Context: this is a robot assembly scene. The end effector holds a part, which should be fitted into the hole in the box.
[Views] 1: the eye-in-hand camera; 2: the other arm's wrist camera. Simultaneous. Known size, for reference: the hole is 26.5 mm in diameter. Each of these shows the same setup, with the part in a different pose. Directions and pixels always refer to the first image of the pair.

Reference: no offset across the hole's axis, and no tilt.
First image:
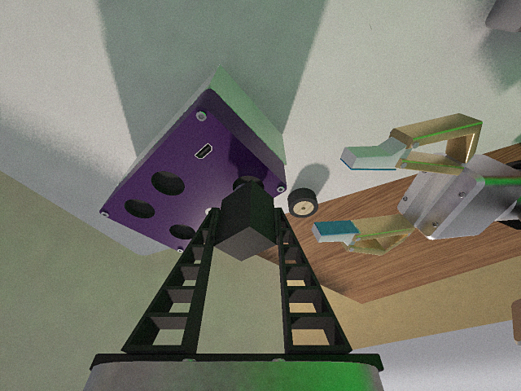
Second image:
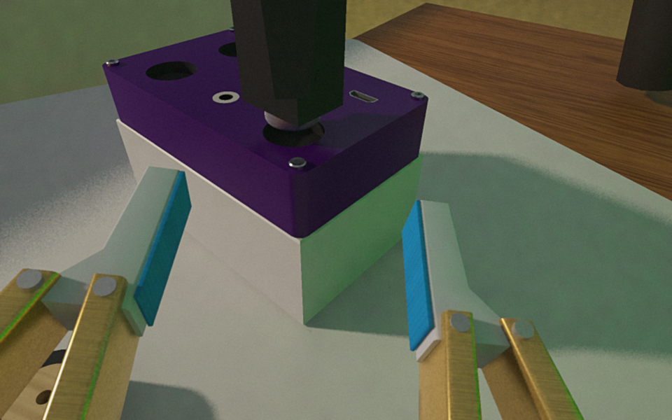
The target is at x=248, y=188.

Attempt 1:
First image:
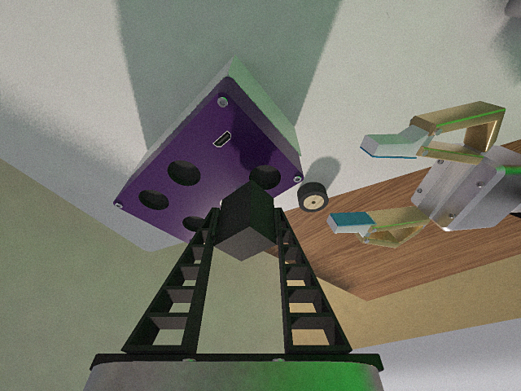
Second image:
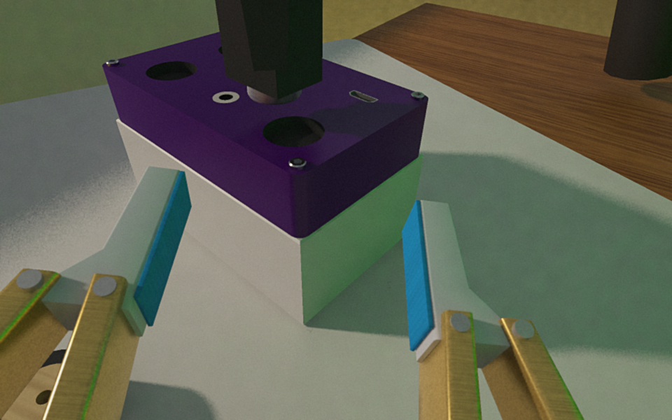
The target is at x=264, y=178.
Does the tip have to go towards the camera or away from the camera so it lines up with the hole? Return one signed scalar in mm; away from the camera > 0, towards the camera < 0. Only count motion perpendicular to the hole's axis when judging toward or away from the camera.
-7
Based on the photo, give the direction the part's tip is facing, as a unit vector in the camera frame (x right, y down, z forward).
[0.00, -0.69, 0.72]

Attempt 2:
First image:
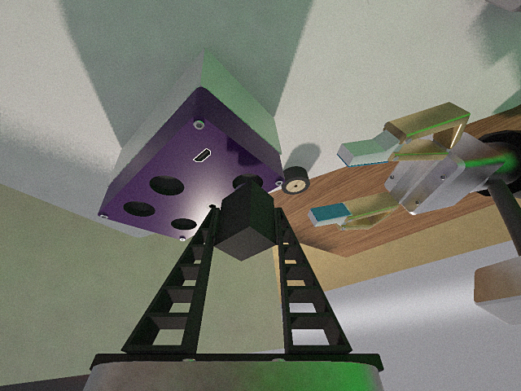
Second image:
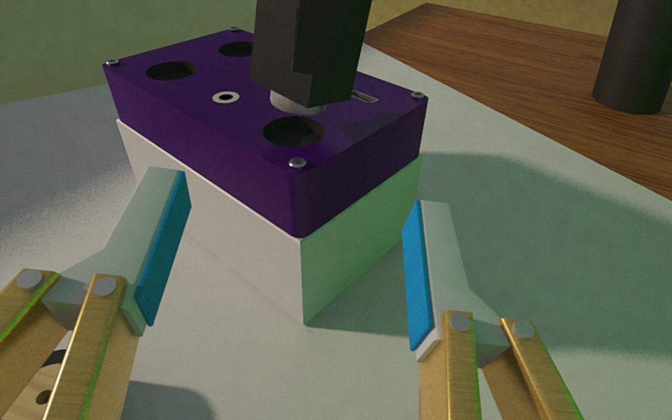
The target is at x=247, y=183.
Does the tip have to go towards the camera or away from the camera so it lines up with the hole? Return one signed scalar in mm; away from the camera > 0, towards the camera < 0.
2
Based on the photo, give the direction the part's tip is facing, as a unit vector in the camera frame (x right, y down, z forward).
[0.00, -0.69, 0.72]

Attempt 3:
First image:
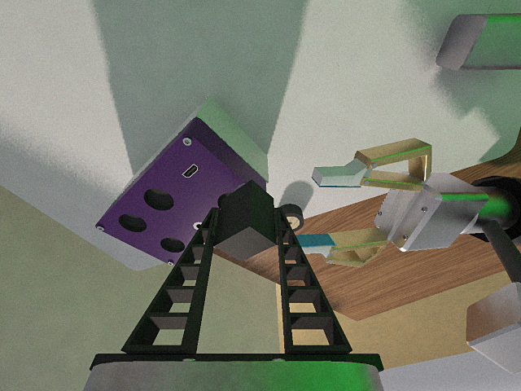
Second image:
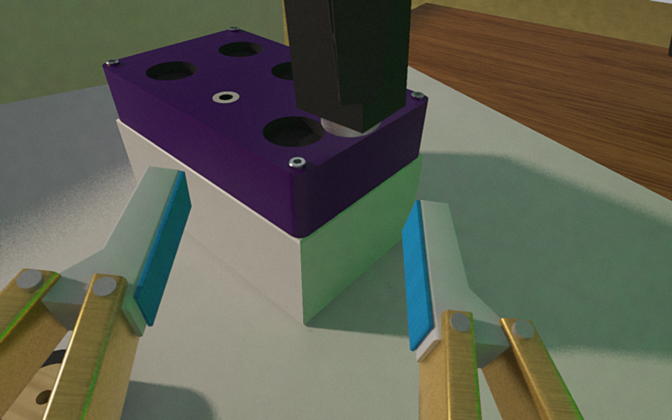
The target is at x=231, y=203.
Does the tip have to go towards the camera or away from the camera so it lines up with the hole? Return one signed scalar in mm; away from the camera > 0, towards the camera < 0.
24
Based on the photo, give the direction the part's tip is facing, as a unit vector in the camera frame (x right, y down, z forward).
[0.00, -0.69, 0.72]

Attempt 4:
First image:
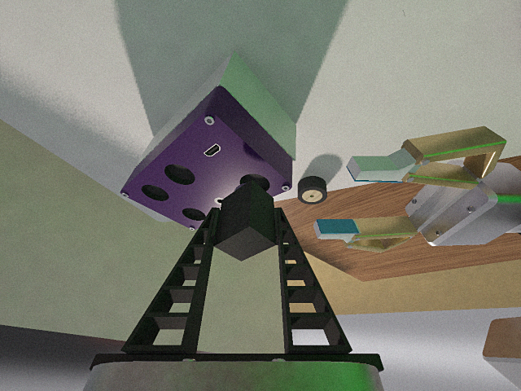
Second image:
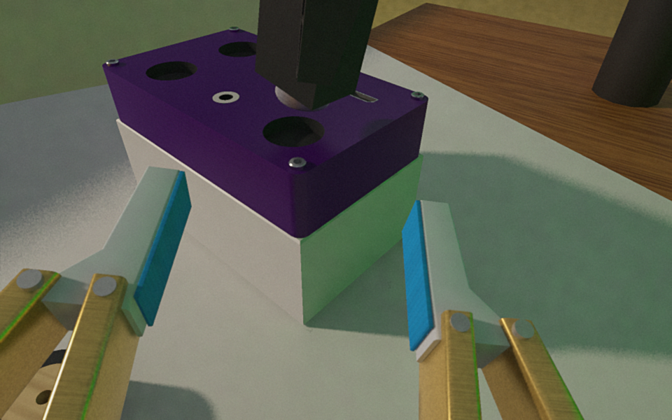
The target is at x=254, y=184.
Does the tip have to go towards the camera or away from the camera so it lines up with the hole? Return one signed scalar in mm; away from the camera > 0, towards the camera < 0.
4
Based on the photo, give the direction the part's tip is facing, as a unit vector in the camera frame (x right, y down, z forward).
[0.00, -0.69, 0.72]
